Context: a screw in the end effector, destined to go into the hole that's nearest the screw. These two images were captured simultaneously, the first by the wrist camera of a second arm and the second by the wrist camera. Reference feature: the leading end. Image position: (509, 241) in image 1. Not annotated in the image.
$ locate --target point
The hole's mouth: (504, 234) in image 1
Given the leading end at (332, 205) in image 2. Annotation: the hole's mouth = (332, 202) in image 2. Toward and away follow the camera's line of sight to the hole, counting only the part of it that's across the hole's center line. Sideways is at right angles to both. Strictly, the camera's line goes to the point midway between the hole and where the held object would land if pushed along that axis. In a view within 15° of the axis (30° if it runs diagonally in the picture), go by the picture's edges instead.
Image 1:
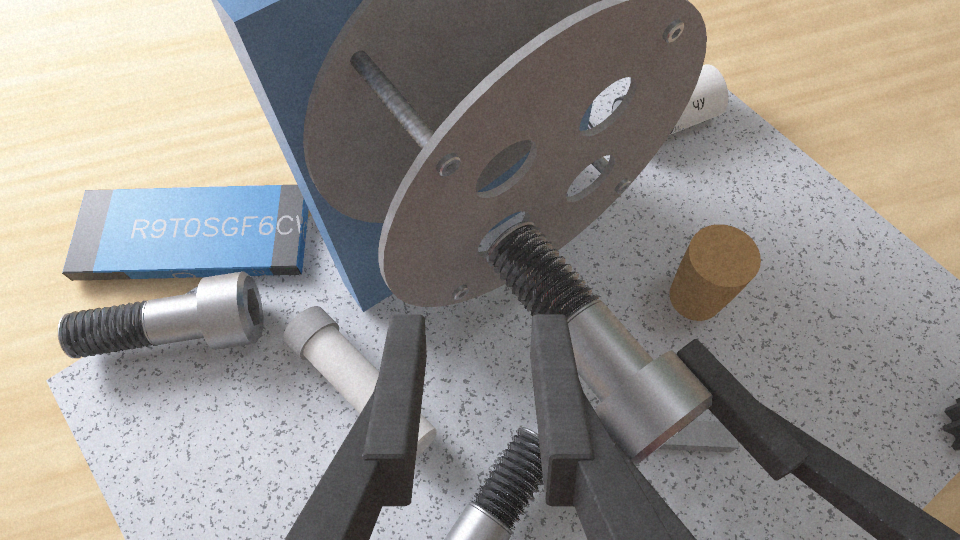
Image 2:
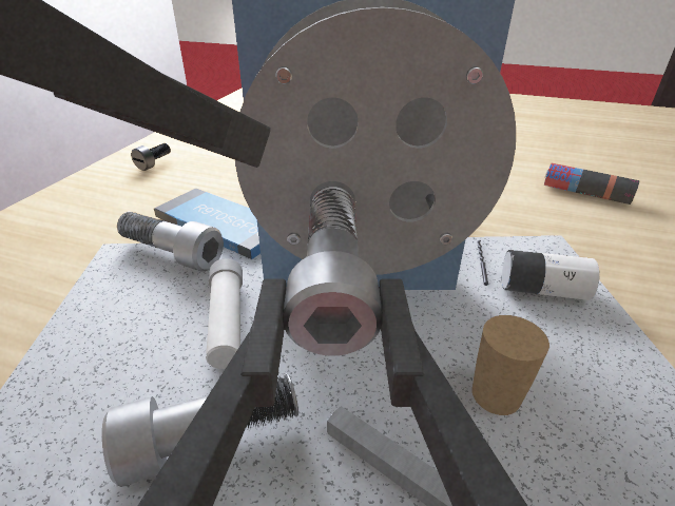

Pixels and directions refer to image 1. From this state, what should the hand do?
It's lined up and straight, so slide it straight in.
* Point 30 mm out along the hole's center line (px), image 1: (562, 304)
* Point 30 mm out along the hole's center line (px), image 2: (332, 238)
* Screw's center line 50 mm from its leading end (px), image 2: (332, 273)
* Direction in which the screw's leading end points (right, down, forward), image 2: [0.00, -0.57, 0.82]
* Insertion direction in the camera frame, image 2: [0.00, -0.57, 0.82]
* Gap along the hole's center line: 0.29 cm
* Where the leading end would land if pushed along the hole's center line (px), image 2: (332, 202)
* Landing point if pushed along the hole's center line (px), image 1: (504, 234)

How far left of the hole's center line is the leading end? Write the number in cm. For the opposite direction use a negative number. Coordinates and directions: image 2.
0.00
